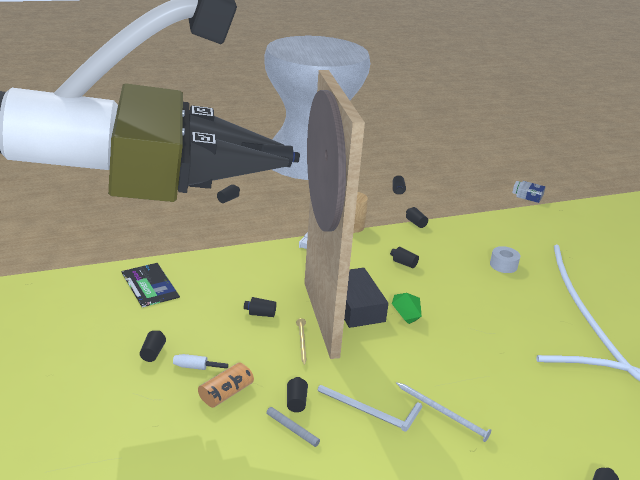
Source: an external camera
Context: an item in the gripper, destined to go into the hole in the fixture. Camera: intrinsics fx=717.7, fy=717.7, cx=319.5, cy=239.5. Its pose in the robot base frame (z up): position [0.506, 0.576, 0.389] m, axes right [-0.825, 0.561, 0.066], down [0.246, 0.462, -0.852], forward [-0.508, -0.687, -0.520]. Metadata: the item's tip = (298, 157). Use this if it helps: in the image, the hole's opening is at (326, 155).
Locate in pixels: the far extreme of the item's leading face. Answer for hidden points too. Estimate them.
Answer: (297, 157)
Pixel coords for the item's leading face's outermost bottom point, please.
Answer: (298, 162)
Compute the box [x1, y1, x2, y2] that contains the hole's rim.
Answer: [325, 149, 327, 161]
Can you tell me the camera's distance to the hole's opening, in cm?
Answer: 54.0 cm
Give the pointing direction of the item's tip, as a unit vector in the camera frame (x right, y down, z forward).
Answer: [0.97, 0.08, 0.23]
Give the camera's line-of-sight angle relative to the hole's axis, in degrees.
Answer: 77°
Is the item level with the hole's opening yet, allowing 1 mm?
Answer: no
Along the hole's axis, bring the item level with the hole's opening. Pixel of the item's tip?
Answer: (326, 156)
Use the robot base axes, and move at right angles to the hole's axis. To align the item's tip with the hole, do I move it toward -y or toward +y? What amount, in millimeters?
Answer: -y, 1.3 mm
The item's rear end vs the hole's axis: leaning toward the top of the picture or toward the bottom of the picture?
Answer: up
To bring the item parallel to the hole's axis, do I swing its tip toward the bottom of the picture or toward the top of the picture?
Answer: up
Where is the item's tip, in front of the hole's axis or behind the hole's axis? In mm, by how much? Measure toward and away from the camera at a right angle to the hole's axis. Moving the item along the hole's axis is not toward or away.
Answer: Hard to tell from this view: probably between 8.0 mm in front and 6.0 mm behind. I'd look again from closer, or from another side.
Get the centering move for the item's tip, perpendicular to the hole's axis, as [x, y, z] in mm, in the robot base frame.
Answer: [-0.5, -1.3, 0.3]
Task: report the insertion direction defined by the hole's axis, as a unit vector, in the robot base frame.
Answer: [-0.93, 0.37, 0.00]
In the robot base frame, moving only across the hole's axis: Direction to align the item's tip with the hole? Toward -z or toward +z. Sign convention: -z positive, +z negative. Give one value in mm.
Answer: -0.3
